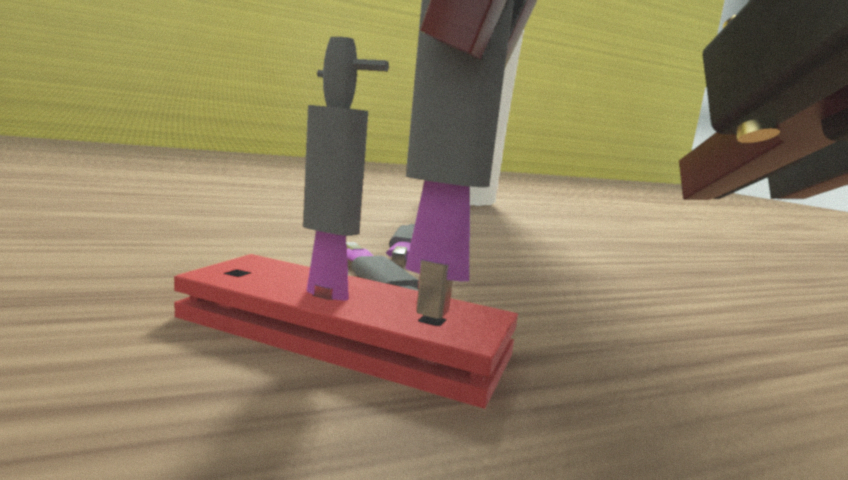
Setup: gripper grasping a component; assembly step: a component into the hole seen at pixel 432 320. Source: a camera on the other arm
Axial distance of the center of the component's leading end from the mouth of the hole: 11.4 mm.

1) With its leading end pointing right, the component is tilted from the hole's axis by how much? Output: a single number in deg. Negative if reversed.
0
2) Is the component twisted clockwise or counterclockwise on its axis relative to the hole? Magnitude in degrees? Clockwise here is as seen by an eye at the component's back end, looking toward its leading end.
0°
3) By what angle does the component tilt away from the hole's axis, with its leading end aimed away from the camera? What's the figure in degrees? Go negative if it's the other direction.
0
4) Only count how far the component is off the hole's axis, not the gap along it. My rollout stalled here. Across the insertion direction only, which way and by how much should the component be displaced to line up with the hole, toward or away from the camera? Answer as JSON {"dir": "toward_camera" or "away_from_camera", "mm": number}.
{"dir": "away_from_camera", "mm": 23.8}
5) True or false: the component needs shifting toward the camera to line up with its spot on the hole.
False
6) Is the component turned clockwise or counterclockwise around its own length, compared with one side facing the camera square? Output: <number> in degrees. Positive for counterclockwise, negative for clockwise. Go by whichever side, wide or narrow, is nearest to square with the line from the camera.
-18
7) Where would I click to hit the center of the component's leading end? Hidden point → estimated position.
(432, 311)
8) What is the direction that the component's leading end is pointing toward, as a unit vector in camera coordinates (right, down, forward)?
[-0.10, 0.97, 0.22]
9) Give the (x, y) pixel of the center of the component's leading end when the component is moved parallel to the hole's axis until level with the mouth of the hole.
(426, 364)
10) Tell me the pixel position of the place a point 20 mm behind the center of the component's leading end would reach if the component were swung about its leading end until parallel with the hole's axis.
(443, 213)
